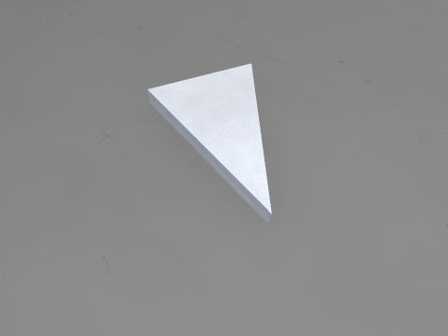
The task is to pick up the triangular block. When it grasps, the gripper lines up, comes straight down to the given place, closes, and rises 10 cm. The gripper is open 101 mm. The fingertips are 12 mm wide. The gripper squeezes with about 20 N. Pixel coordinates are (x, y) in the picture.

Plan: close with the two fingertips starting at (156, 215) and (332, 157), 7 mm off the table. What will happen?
It's held firmly, and lifts cleanly.
